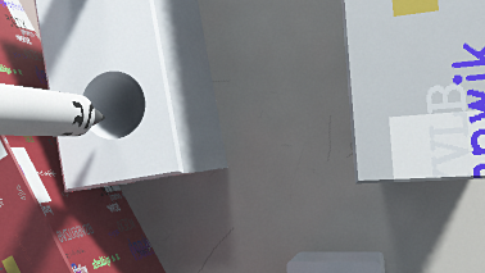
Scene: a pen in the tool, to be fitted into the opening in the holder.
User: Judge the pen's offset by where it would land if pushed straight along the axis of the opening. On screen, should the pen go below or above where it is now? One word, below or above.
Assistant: above
